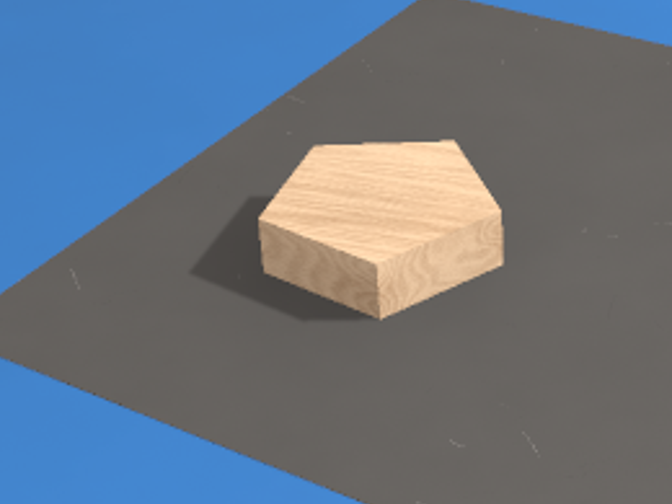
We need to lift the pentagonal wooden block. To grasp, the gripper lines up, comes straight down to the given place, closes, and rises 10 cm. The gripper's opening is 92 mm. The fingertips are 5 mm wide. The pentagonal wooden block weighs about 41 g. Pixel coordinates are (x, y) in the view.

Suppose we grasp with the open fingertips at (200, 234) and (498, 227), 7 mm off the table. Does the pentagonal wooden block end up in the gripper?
Yes.
